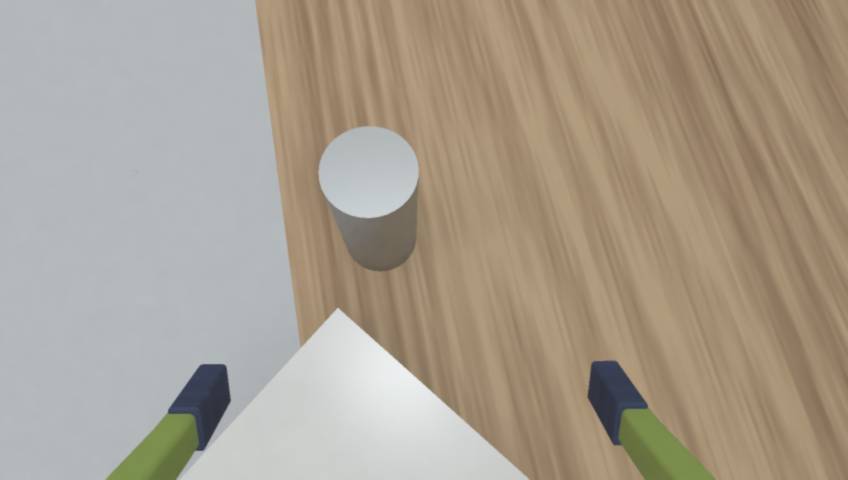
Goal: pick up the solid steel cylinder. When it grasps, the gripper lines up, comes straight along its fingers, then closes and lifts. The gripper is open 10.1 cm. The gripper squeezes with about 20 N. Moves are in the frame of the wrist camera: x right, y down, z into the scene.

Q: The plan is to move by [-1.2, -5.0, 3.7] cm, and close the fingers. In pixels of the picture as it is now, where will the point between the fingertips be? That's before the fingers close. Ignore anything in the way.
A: [378, 212]

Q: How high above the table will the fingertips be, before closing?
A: 3.1 cm

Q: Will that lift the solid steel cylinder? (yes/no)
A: yes

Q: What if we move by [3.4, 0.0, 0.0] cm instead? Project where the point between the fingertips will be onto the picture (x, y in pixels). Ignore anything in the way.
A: [531, 381]

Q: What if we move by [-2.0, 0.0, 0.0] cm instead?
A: [340, 381]

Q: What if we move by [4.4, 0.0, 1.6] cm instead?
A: [553, 367]

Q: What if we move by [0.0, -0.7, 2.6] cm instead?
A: [412, 339]
